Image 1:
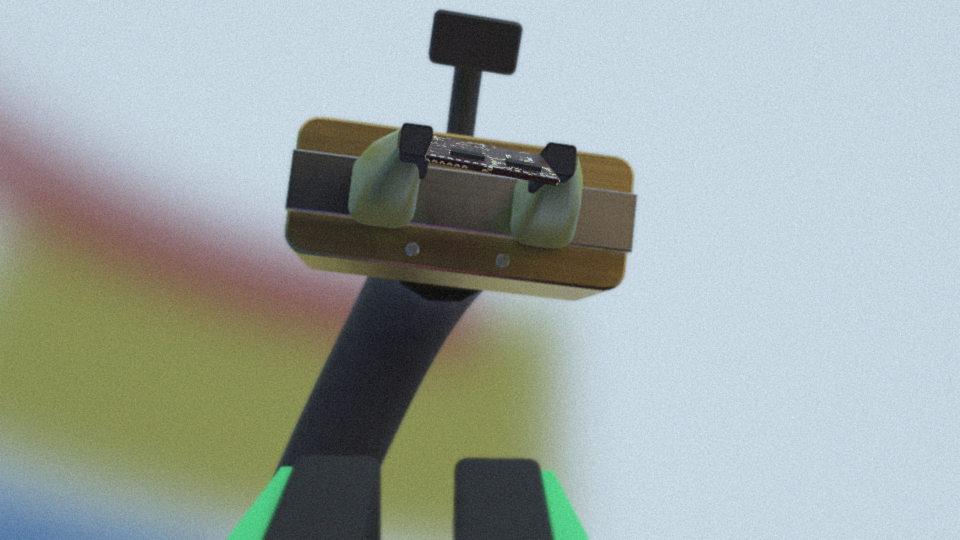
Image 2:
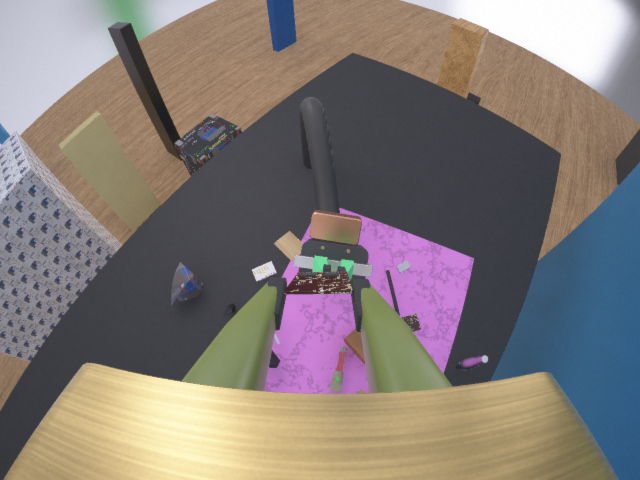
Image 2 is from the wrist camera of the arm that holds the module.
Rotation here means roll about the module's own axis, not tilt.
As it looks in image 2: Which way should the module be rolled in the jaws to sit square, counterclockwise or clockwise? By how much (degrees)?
clockwise, 3 degrees

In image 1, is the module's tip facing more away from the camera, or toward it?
toward

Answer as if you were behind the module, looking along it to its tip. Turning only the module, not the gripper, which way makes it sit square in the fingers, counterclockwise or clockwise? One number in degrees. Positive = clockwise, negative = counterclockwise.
3
